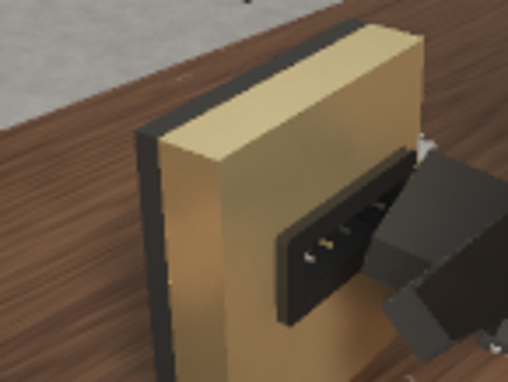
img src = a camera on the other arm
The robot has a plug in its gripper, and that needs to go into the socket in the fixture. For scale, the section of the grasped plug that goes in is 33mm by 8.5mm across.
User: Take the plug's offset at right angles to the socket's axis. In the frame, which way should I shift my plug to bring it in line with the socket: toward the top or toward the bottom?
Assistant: bottom
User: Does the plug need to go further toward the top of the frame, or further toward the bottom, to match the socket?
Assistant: Further toward the bottom
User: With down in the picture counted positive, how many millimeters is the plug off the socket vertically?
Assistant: -7.5 mm
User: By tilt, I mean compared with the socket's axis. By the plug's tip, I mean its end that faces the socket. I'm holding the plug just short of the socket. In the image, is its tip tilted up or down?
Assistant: Up
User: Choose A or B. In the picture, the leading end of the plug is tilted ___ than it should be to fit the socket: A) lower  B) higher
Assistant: B
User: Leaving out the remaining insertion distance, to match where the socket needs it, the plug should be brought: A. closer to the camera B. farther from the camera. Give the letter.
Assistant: B
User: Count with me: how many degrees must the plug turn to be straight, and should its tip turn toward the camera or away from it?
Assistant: 20 degrees, away from the camera.
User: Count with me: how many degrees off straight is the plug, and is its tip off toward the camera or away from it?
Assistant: 20 degrees, toward the camera.
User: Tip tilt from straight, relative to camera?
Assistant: 20° toward the camera.
